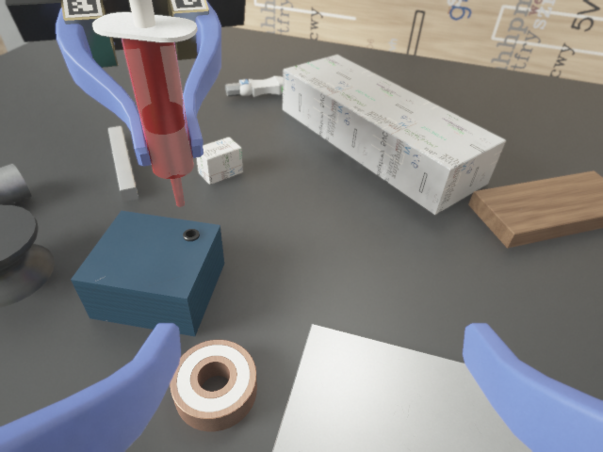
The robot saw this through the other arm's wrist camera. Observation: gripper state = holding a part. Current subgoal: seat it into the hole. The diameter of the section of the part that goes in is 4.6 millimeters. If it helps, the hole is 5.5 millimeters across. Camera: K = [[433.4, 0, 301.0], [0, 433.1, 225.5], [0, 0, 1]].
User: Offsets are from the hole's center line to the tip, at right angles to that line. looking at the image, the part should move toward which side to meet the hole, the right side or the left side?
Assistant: the right side
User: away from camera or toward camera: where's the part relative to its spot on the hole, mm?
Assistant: toward camera, 2.6 mm
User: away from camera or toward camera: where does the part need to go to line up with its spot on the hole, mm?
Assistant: away from camera, 2.6 mm
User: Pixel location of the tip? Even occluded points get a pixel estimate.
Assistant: (180, 204)
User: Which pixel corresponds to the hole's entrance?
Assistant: (190, 233)
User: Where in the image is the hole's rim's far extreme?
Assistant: (190, 230)
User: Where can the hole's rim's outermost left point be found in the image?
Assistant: (185, 234)
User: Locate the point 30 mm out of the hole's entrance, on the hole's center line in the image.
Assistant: (182, 187)
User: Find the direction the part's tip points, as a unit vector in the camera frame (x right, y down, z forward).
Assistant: [-0.04, 0.72, 0.69]
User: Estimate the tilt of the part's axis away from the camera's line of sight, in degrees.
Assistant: 50°
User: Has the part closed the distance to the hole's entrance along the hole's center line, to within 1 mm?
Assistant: no
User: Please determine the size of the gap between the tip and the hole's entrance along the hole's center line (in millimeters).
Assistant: 22.3 mm
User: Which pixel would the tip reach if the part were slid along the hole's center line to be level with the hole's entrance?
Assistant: (187, 237)
